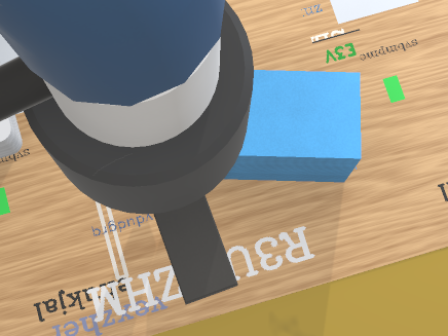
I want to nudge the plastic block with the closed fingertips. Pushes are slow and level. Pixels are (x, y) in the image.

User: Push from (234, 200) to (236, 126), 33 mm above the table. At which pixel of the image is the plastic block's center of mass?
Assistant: (277, 128)

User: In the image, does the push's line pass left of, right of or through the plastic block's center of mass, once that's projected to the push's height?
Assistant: Left of it

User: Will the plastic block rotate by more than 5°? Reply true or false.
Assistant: true
